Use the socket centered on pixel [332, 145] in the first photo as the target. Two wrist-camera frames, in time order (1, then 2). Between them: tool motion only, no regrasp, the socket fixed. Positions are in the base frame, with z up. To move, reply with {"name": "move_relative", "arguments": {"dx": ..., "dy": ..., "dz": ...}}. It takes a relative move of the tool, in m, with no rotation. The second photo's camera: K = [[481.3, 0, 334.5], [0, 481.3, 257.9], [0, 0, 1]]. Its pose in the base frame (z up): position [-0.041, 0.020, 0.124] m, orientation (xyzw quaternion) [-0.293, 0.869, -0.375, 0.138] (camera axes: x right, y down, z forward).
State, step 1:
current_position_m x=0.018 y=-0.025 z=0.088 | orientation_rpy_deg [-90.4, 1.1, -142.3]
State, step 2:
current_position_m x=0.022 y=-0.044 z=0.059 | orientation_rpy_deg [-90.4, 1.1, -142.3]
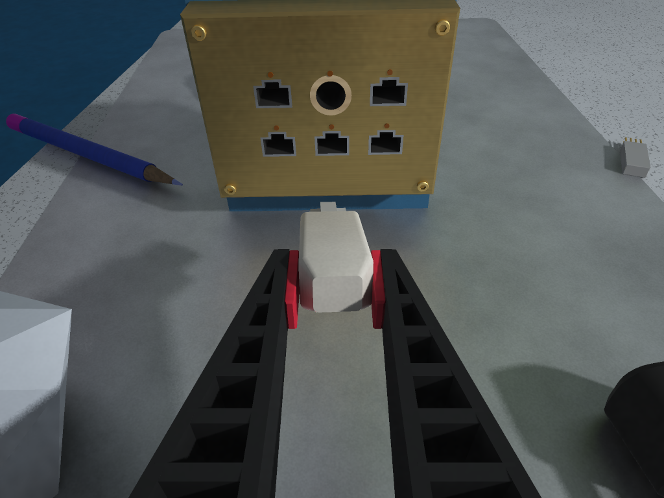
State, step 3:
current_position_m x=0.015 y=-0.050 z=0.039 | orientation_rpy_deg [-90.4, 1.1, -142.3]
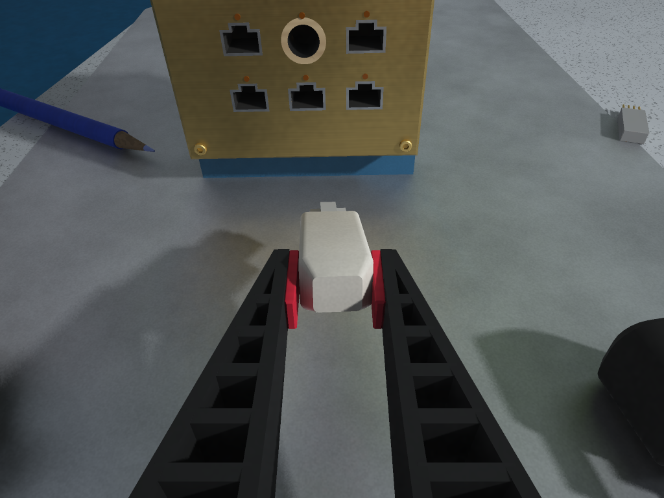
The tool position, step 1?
x=0.018 y=-0.025 z=0.088
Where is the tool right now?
x=0.015 y=-0.050 z=0.039
